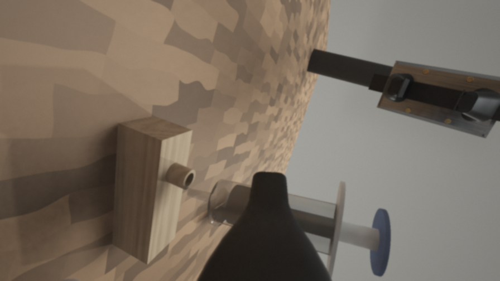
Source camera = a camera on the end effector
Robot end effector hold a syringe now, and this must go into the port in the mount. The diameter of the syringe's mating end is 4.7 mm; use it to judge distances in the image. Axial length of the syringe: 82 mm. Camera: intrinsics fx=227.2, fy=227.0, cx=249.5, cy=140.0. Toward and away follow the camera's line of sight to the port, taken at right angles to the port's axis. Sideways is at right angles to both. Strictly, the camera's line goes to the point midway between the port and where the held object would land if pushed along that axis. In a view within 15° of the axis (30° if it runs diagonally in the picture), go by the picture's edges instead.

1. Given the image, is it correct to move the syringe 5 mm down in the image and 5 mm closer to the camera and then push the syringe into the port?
Not yet. That move goes the wrong way. Swing the syringe's rear end 9 deg down in the image and 8 deg farther from the camera, pivoting on its tip. Move the syringe 5 mm up in the image and 5 mm closer to the camera. Then slide it straight in.
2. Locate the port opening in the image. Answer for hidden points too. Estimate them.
[189, 179]
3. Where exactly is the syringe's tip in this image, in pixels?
[189, 192]
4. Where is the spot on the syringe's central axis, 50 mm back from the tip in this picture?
[292, 218]
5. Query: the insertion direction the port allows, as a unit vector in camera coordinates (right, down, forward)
[-0.91, -0.33, 0.25]
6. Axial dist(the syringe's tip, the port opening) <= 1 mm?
Yes
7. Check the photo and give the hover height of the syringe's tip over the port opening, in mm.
1 mm
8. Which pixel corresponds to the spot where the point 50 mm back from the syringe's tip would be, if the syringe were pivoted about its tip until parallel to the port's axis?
[288, 237]
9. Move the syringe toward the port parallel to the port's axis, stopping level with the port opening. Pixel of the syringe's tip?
[188, 191]
